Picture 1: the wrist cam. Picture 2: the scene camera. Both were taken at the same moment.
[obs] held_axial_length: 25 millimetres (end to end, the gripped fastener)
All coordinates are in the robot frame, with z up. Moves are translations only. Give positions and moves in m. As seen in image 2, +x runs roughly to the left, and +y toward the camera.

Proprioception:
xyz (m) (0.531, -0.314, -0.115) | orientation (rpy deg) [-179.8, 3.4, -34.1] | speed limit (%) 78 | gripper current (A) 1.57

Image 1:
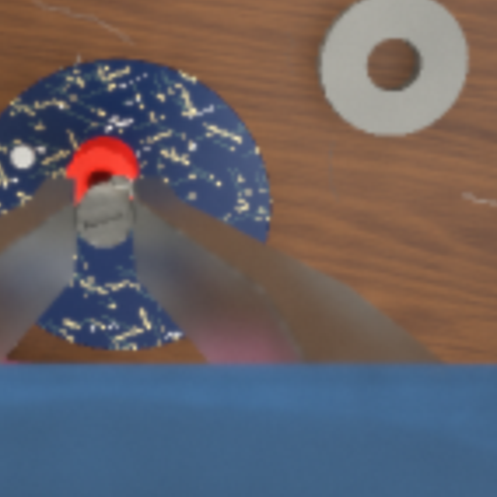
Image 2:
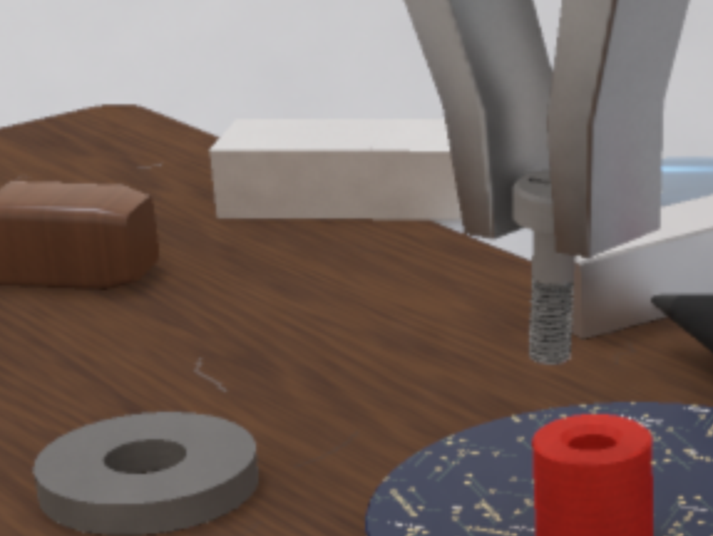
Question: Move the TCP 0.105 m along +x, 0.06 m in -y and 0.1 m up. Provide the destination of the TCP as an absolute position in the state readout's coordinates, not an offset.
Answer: (0.636, -0.374, -0.015)
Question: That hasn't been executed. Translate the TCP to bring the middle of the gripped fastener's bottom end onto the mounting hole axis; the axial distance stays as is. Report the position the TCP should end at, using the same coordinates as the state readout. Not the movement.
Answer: (0.525, -0.313, -0.115)
